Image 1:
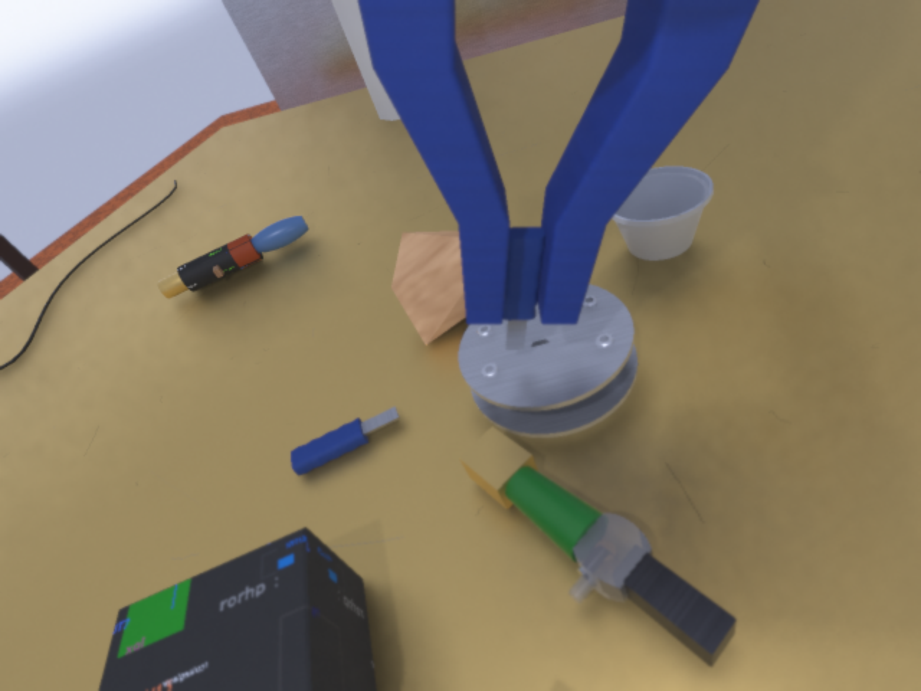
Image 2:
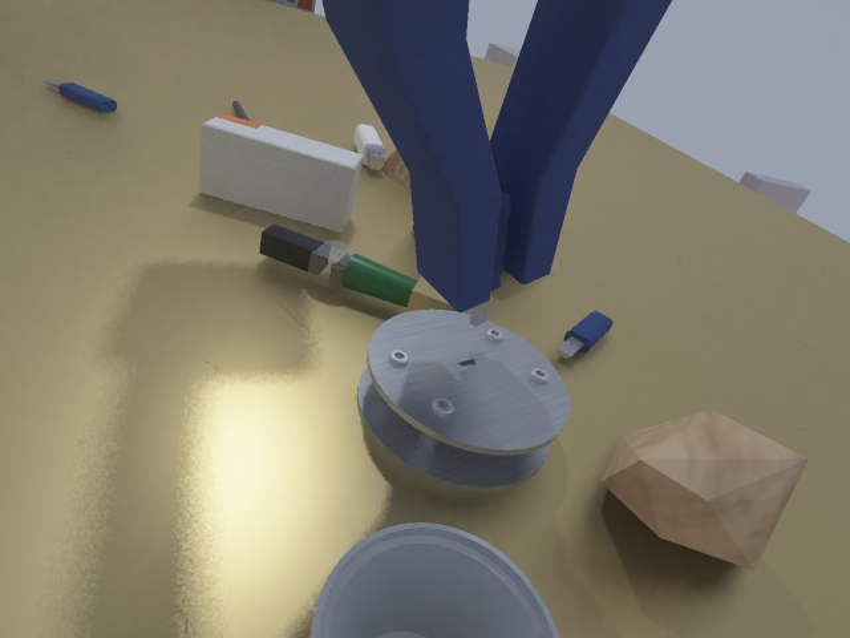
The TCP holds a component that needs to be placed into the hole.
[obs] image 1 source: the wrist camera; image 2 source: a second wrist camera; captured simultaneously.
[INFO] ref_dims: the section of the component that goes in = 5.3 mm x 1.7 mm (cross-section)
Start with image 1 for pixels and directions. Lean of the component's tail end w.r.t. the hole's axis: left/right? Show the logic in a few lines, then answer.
Leading end at [514, 347]
30 mm back along its center line: [523, 259]
If it were straight, that would be at [485, 264]
The difference has a component of 37.3 px right
At about 4.04 px/mm, that's 37.3 / 4.04 = 9.2 mm
Its tail end leans asin(9.2 / 30) = 18° that way, so its leading end points left
So: right
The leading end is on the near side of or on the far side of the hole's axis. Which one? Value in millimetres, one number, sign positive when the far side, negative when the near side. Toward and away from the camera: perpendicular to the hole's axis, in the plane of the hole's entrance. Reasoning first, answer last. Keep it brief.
Image 1: leading end at [514, 347], hole at [539, 342]
Image 2: leading end at [479, 322], hole at [467, 363]
Let g be the gap along the axis, d the offset away from image 1's camera, and s the offset to the right in image 1
s ≈ -7.6 mm
In image 1 it looks 0.7 mm out along the axis: 0.73 g + 0.68 d + 0.02 s = 0.7
In image 2 it looks 11.5 mm out along the axis: 0.82 g - 0.31 d - 0.48 s = 11.5
Solving: g = 7.1 mm, d = -6.4 mm
So: -6.4
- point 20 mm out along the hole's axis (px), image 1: [524, 293]
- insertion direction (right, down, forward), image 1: [0.31, 0.69, 0.65]
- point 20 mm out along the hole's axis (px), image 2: [493, 300]
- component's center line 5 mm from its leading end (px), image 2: [480, 308]
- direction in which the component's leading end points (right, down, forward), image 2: [0.00, 0.73, 0.68]
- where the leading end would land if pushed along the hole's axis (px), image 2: [471, 343]
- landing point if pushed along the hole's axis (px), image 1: [520, 364]
